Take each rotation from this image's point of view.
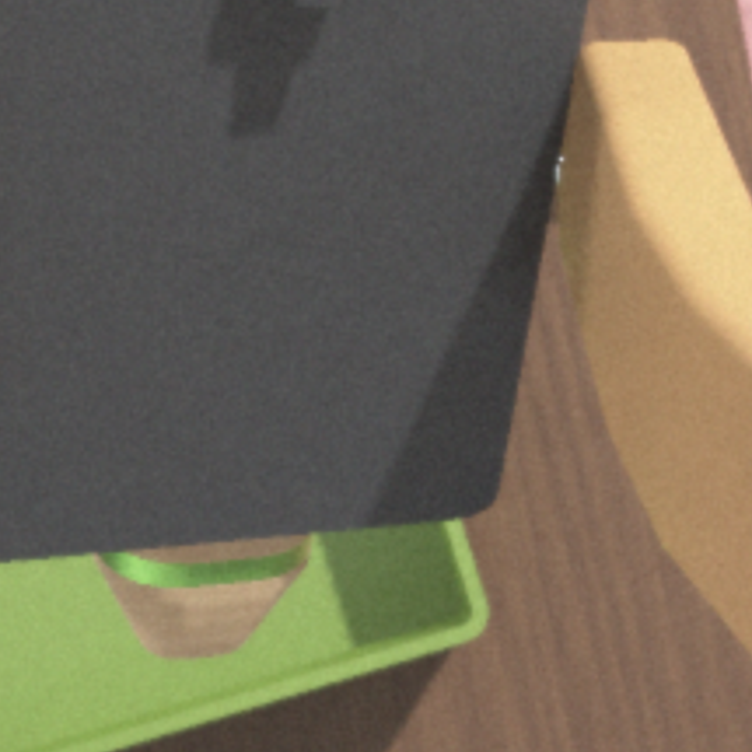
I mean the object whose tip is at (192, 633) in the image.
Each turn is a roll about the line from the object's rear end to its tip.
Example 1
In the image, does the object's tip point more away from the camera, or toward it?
away
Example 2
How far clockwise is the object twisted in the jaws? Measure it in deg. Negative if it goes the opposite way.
-16
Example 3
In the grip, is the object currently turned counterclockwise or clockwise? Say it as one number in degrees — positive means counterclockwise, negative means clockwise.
16
